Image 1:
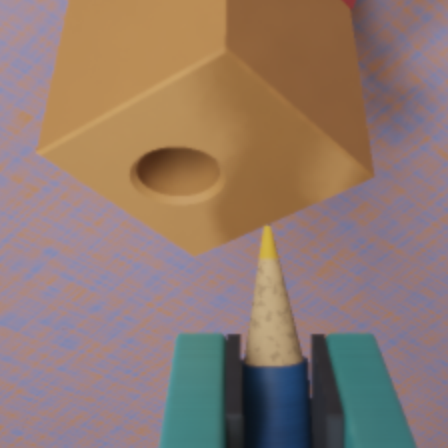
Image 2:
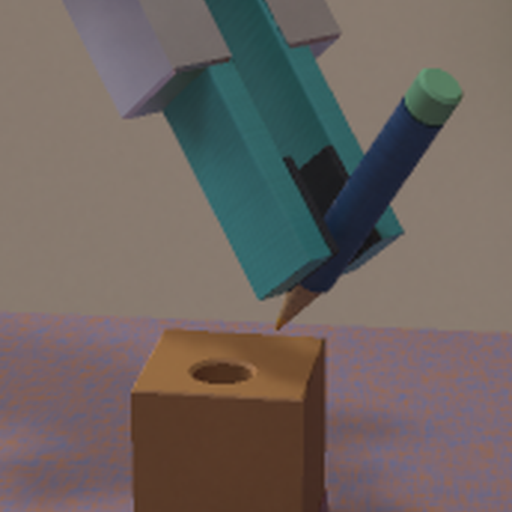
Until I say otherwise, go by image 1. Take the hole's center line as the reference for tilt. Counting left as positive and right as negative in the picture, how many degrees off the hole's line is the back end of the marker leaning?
-2.7°

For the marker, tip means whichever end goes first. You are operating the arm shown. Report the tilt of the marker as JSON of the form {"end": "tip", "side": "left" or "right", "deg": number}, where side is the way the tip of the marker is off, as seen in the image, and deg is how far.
{"end": "tip", "side": "left", "deg": 2.7}

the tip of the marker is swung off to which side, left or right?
left

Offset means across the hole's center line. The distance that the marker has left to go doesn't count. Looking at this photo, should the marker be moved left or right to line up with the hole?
It should be moved left.

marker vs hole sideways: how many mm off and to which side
16 mm, right

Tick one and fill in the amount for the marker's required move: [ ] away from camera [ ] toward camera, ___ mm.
Toward camera, 3 mm

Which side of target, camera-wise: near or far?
Far.

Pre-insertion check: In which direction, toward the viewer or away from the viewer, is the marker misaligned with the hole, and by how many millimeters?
Away from the viewer, 3 mm

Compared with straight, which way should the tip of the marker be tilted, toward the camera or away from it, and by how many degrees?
Away from the camera, 34.6°

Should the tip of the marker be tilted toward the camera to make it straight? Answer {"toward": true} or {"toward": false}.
{"toward": false}

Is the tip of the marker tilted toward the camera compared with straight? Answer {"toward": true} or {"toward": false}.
{"toward": true}
